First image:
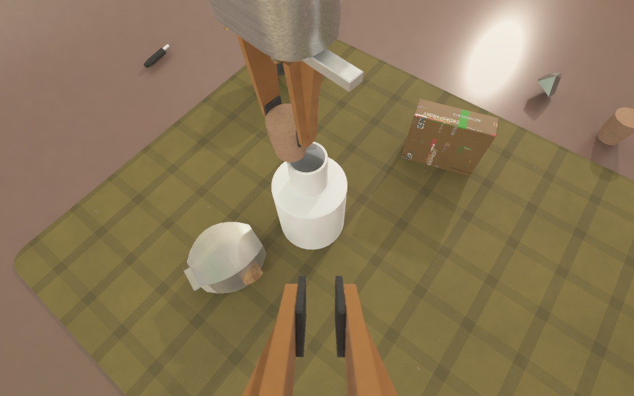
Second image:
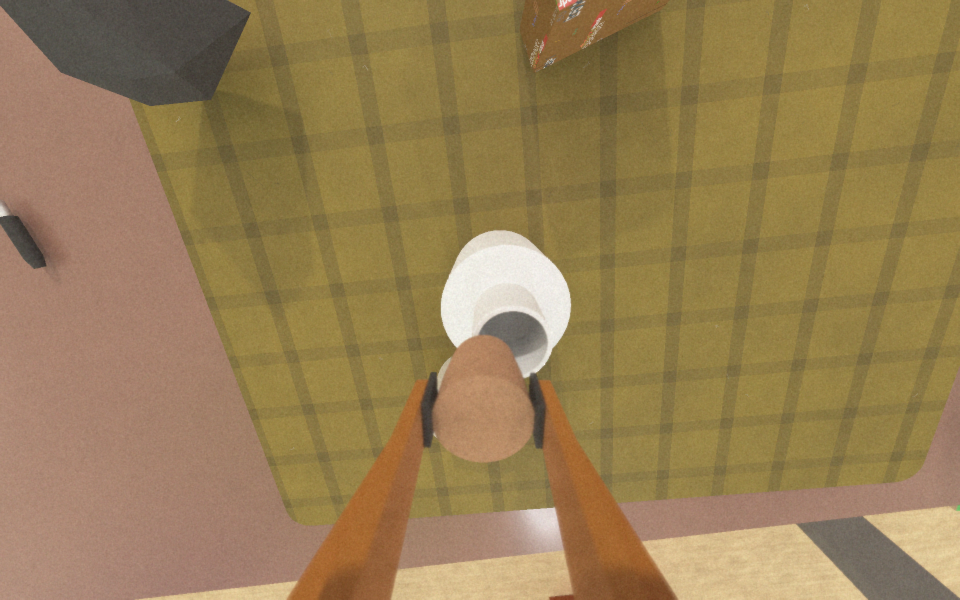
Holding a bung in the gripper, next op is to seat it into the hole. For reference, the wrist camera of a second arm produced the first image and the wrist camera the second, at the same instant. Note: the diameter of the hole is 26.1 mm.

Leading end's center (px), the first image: (291, 149)
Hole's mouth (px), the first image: (306, 157)
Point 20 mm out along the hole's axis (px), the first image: (305, 139)
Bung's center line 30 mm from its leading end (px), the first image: (286, 121)
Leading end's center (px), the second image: (483, 363)
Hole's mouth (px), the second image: (512, 344)
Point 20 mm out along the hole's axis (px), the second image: (517, 372)
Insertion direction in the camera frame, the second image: [0.01, -0.30, 0.95]
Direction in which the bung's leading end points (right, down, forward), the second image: [0.01, -0.30, 0.95]
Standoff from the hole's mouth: 4.6 mm
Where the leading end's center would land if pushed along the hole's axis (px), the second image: (483, 357)
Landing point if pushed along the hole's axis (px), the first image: (291, 153)

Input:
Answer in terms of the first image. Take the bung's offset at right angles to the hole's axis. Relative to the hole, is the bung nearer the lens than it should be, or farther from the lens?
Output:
Farther

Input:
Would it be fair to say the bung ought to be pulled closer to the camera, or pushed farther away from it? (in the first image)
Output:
pulled
